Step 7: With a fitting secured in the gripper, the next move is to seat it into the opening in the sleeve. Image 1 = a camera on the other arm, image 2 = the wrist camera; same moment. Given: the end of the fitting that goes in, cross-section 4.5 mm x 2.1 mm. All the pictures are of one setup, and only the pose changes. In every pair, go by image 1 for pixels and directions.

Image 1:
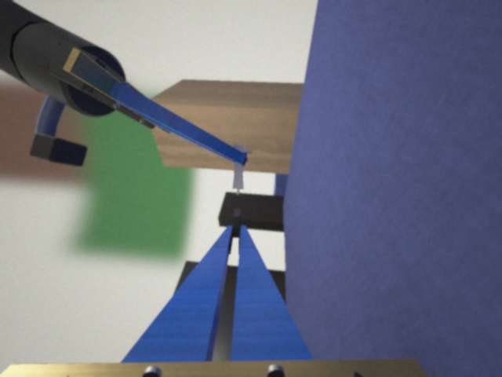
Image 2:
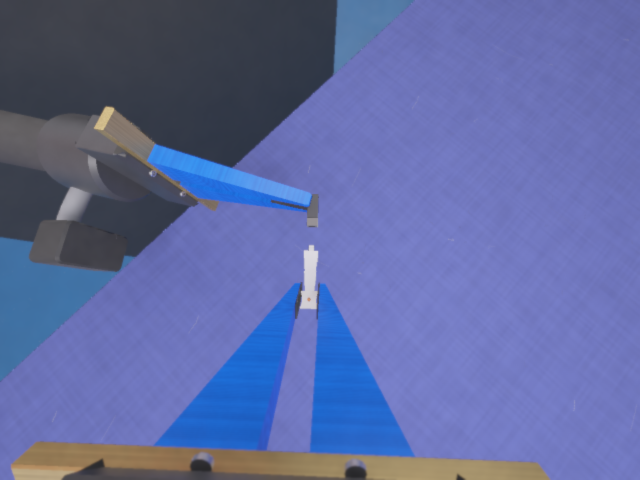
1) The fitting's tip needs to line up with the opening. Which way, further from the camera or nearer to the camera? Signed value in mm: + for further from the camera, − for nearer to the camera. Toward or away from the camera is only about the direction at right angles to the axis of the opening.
0.0

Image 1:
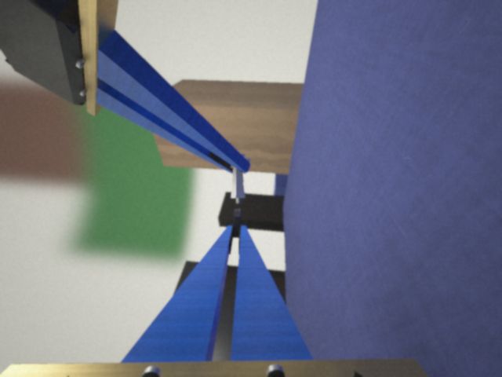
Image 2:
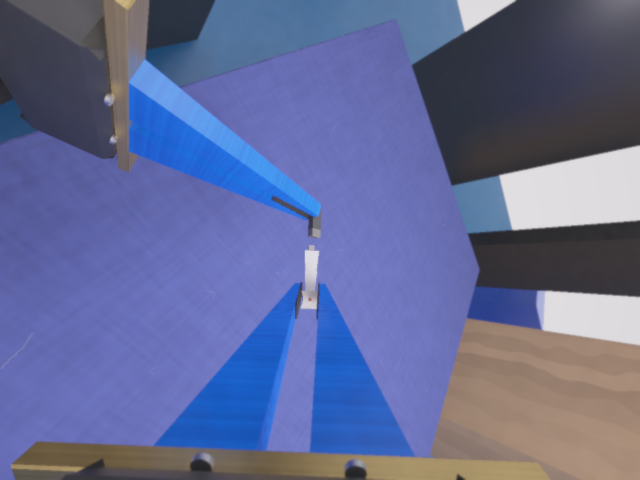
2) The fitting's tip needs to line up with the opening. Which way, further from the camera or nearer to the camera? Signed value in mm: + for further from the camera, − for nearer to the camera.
1.7

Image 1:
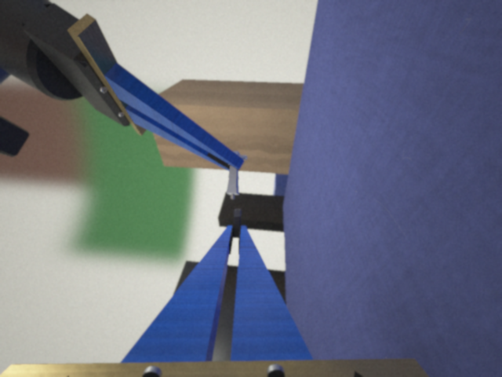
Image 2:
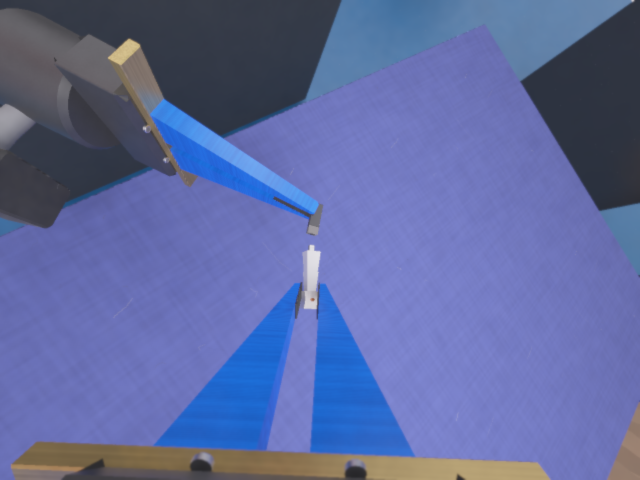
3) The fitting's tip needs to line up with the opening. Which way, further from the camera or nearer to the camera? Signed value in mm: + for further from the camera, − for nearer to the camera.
-1.1

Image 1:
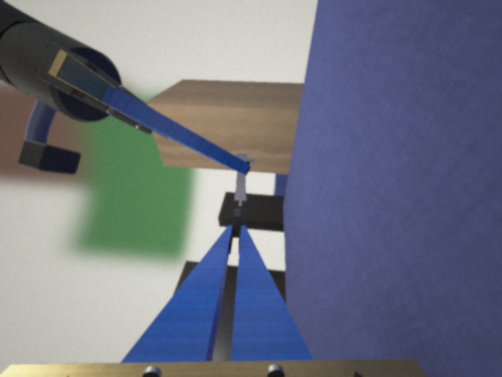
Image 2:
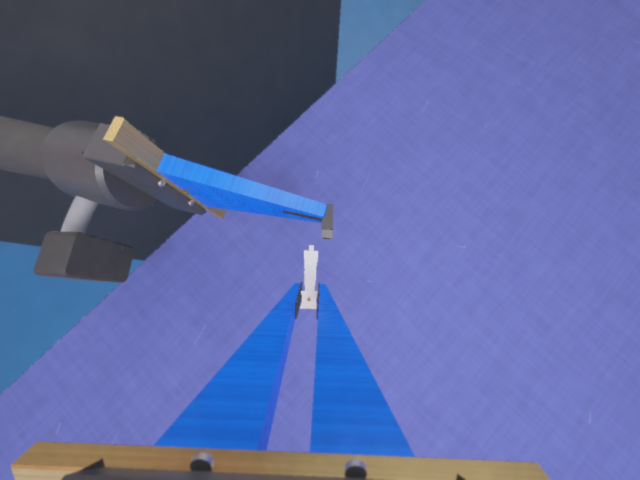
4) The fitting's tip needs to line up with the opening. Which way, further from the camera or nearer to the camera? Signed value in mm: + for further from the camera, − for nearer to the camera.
11.0

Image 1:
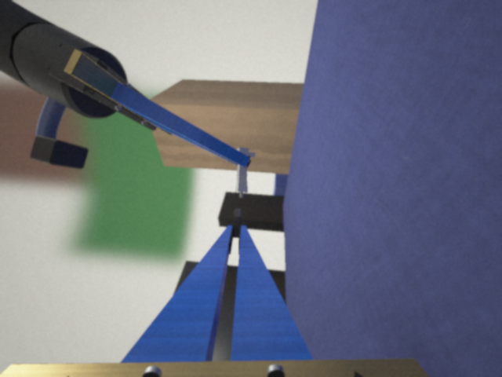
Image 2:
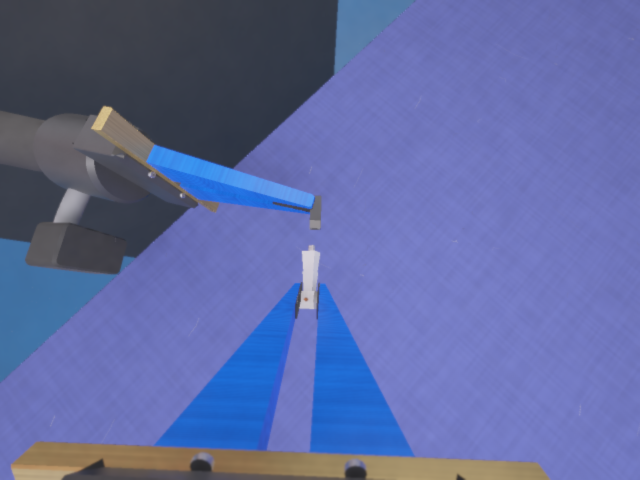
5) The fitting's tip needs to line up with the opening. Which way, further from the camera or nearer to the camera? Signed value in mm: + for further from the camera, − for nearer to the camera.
2.6

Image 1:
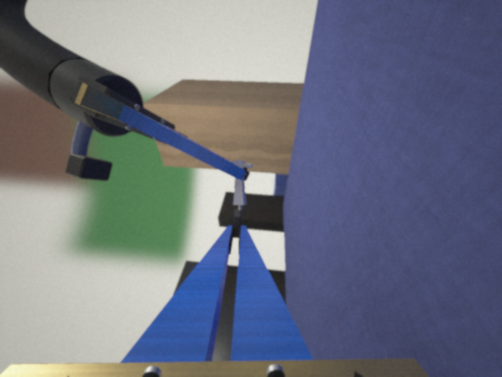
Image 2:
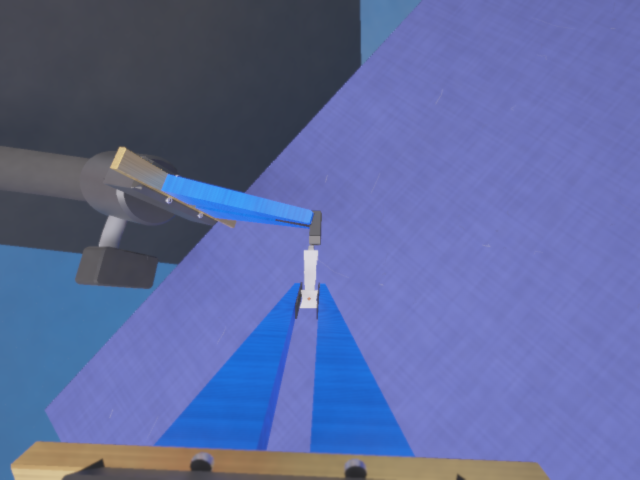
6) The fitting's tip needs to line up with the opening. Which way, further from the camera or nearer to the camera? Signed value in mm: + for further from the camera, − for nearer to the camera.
3.4
